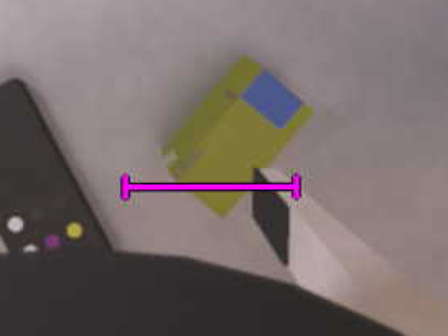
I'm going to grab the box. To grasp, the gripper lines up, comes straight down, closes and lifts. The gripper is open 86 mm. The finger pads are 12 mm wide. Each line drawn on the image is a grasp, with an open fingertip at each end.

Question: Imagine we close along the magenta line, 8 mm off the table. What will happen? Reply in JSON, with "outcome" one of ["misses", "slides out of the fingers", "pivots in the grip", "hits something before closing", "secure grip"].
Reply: {"outcome": "slides out of the fingers"}
